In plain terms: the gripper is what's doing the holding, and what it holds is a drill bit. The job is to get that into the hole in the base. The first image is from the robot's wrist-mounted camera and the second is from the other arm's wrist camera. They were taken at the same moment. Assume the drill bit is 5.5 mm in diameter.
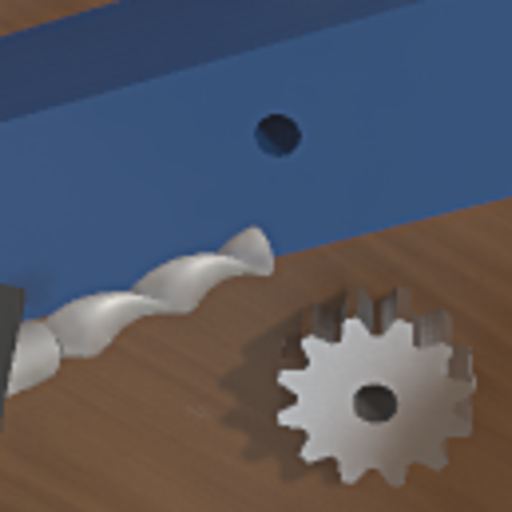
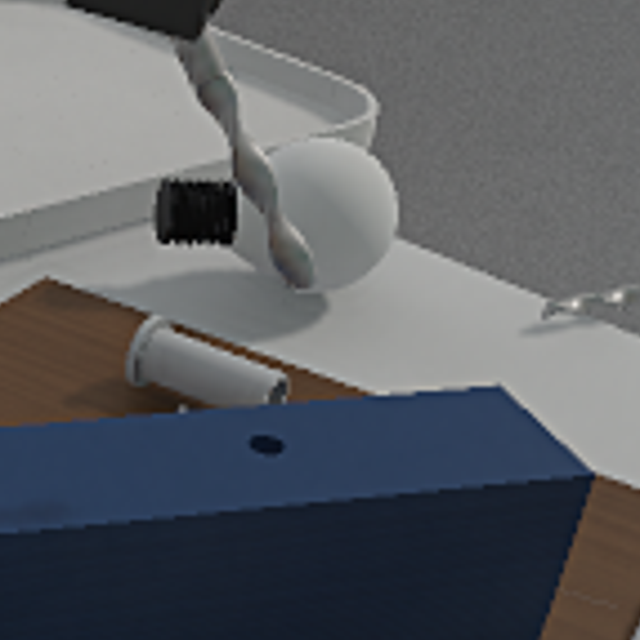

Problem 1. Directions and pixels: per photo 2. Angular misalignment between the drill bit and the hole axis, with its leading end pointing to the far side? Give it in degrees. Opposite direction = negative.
-1
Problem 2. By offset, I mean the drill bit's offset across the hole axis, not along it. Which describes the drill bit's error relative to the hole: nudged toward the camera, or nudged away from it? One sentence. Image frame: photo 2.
It's nudged toward the camera.
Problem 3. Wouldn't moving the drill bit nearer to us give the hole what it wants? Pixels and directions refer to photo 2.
No
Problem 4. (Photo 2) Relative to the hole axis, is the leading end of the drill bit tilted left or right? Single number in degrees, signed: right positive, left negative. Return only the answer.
32
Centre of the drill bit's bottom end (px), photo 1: [261, 250]
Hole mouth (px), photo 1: [277, 135]
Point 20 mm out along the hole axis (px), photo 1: [264, 205]
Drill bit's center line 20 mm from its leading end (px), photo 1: [140, 303]
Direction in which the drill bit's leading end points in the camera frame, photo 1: [0.62, -0.14, 0.77]
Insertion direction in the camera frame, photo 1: [0.12, -0.32, 0.94]
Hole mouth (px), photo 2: [266, 445]
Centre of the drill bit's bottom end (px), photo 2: [303, 284]
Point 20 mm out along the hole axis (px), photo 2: [288, 334]
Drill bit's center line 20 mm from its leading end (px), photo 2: [249, 165]
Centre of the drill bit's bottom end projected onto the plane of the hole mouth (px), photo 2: [270, 448]
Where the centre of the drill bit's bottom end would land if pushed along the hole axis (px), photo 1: [281, 142]
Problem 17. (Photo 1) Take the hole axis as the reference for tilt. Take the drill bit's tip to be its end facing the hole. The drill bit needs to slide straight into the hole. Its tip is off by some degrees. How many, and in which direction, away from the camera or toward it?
2 degrees, away from the camera.
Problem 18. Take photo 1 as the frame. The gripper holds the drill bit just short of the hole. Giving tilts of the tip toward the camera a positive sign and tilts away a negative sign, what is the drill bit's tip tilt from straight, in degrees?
-2°
